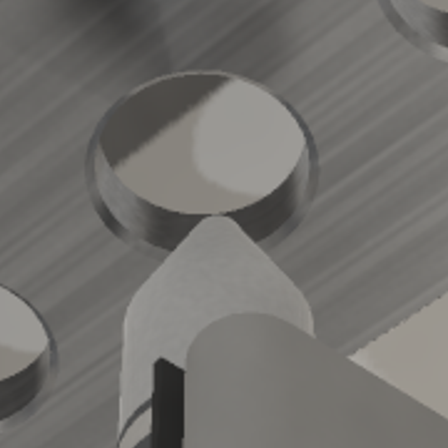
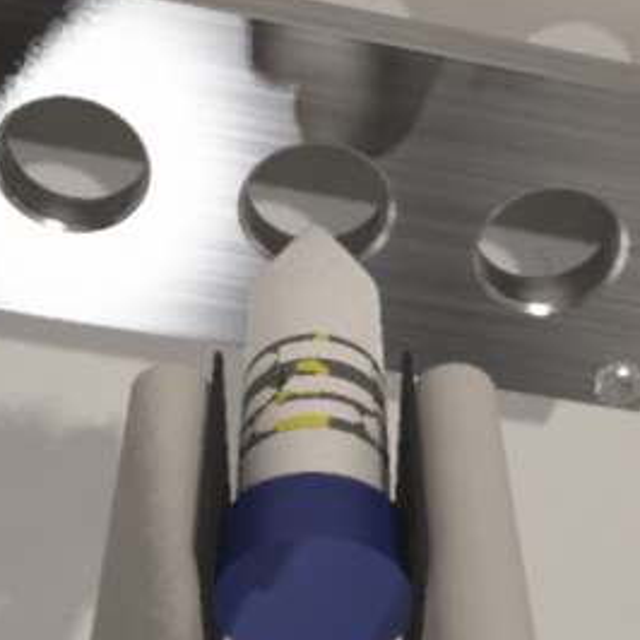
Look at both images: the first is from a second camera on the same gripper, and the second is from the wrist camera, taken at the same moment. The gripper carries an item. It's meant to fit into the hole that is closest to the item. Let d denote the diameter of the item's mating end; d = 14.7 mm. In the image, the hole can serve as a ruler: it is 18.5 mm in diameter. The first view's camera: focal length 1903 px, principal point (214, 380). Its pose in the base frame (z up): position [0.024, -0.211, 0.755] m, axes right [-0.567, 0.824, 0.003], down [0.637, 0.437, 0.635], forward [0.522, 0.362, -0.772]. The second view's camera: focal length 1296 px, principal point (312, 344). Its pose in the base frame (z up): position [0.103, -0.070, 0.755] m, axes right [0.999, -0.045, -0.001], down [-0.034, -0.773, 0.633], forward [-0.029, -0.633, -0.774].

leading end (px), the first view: (217, 233)
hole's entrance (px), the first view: (202, 173)
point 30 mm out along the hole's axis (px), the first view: (201, 398)
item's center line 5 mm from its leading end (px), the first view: (217, 269)
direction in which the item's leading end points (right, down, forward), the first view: [-0.01, -0.64, 0.77]
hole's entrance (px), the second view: (316, 210)
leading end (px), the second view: (314, 238)
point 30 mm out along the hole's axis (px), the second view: (316, 364)
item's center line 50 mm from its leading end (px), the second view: (313, 550)
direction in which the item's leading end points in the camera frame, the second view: [0.00, -0.63, 0.78]
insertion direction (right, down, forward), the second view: [0.00, -0.63, 0.77]
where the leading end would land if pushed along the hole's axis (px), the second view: (314, 201)
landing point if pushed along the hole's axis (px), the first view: (216, 179)

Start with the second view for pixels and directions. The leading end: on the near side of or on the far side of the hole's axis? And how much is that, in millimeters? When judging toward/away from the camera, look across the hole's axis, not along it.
near side, 1.4 mm

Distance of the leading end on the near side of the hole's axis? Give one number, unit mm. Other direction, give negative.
+1.4
